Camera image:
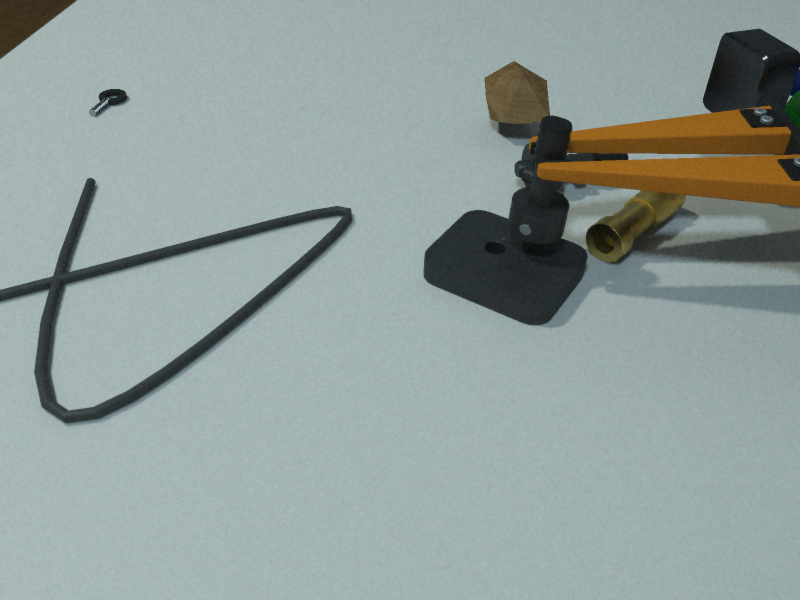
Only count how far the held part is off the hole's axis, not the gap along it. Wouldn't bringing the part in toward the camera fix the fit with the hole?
Yes
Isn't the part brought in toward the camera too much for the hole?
No
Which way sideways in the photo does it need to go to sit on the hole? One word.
left
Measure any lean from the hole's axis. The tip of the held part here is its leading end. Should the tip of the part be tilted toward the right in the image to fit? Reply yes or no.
yes
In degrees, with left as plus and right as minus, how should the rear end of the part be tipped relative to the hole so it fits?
+1.7°
